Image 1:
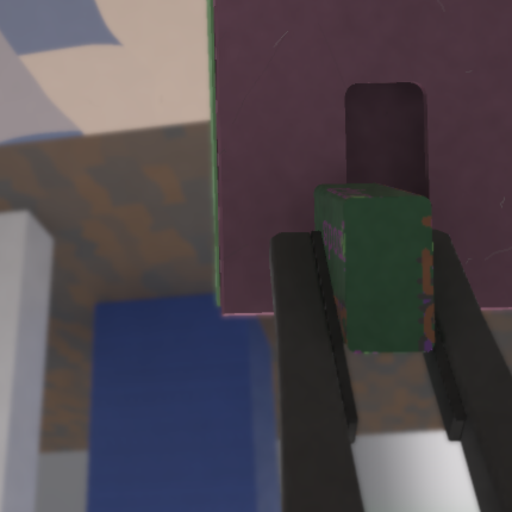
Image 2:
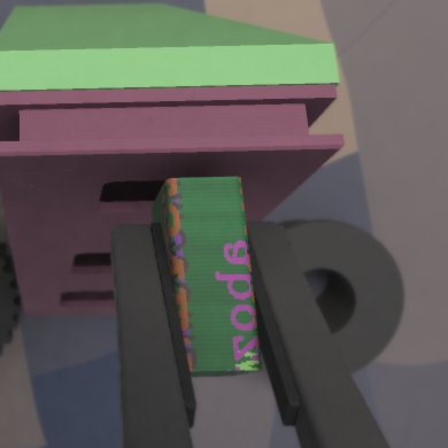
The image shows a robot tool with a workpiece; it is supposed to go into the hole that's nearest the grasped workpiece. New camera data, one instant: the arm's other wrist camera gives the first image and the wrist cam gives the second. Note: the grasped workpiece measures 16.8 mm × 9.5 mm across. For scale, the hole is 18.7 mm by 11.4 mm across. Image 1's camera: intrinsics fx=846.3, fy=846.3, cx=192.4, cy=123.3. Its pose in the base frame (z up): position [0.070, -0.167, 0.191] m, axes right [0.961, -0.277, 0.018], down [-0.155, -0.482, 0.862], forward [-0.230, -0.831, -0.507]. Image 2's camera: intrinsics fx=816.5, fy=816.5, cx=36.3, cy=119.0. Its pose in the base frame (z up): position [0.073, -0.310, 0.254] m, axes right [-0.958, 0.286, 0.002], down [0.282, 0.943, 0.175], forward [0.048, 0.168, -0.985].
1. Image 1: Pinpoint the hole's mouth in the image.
[387, 149]
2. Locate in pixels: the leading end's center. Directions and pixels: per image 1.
[350, 245]
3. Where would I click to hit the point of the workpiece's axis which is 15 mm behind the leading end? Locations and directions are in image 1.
[373, 263]
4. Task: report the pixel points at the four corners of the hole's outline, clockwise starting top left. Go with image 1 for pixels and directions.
[344, 82], [426, 81], [429, 216], [347, 218]
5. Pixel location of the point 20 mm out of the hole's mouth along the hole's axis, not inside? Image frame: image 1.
[426, 153]
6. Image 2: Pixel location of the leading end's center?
[193, 194]
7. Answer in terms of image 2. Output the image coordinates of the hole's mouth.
[137, 197]
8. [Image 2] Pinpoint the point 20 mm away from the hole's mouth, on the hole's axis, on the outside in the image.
[146, 334]
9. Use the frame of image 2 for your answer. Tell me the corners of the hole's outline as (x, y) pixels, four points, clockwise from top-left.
[103, 181], [185, 179], [166, 211], [96, 213]
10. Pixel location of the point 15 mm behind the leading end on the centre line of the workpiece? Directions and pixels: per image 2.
[203, 307]
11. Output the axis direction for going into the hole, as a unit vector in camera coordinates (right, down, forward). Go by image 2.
[-0.02, -0.94, 0.34]
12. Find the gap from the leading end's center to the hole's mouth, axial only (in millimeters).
2.9
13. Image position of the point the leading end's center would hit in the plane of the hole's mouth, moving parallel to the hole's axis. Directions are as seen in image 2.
[191, 172]
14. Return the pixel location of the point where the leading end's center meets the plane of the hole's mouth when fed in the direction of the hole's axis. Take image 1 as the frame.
[346, 242]
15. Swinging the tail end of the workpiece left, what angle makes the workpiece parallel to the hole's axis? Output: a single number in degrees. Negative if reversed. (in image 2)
0
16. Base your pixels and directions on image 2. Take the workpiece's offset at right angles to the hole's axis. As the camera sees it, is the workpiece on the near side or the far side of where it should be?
the near side
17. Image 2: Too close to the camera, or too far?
Too close.
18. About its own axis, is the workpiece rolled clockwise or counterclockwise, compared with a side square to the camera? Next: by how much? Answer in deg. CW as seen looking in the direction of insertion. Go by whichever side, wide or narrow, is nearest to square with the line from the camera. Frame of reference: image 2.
11 degrees clockwise
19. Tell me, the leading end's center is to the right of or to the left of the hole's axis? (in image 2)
right
